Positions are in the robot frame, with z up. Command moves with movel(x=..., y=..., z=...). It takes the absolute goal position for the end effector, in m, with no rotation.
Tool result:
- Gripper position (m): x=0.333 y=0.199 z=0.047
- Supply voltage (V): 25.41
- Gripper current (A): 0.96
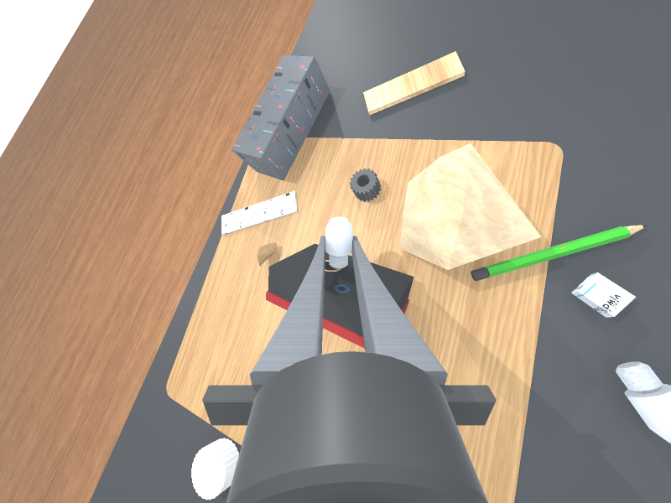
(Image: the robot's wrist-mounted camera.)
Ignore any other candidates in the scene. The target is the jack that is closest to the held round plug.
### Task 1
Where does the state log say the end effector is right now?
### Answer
x=0.333 y=0.199 z=0.047

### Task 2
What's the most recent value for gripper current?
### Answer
0.96 A
